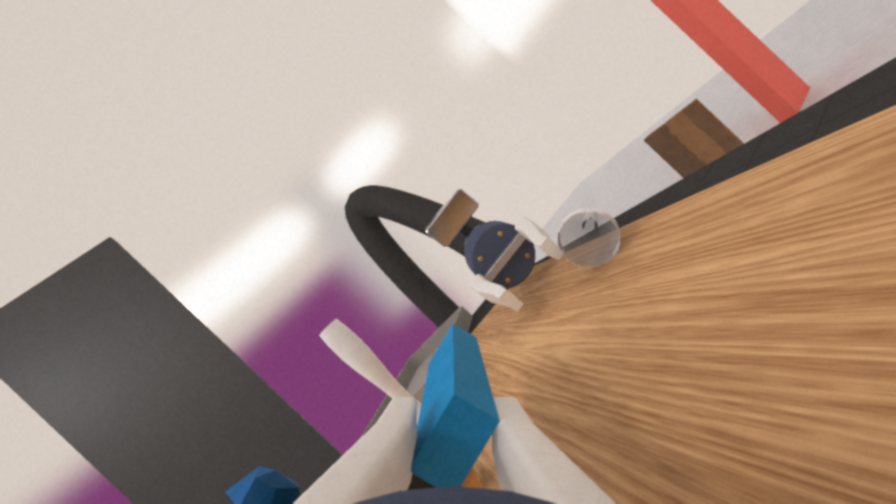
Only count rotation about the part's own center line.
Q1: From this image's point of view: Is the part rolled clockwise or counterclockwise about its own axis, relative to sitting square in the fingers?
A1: Clockwise

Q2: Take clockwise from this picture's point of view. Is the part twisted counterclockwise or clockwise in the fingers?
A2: Clockwise

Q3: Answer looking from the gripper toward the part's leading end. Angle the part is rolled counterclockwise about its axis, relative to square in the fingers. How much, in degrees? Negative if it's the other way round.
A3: -31

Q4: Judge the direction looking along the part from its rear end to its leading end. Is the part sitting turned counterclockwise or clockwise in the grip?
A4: Clockwise
